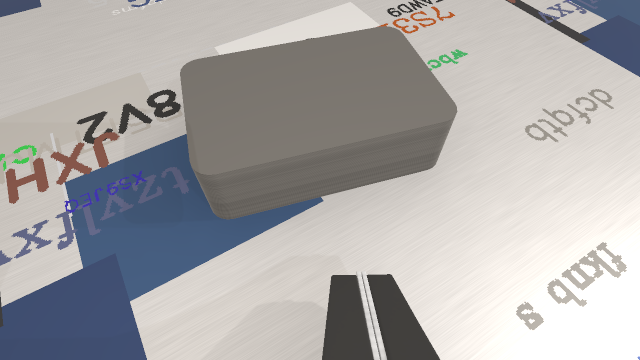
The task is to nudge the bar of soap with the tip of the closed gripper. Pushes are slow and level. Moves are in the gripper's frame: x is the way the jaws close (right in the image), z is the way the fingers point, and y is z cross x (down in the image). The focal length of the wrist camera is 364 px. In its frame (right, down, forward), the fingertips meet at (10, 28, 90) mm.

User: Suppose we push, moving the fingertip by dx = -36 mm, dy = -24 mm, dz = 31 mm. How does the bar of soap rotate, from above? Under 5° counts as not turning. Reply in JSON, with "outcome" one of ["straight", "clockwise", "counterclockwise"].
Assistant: {"outcome": "clockwise"}

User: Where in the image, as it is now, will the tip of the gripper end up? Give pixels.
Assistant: (235, 169)
